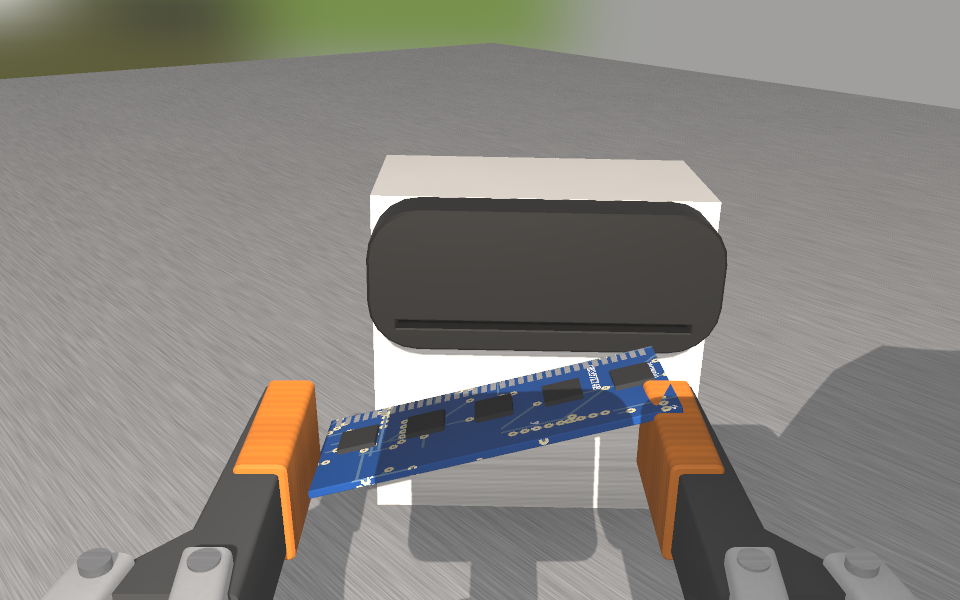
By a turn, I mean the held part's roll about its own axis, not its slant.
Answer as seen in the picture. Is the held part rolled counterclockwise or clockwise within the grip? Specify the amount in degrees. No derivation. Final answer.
14.2° counterclockwise
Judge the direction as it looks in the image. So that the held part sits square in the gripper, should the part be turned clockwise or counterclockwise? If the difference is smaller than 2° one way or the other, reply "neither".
Clockwise
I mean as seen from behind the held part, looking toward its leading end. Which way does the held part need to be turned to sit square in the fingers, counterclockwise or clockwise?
Clockwise
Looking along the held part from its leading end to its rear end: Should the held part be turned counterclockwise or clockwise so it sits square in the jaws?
Counterclockwise
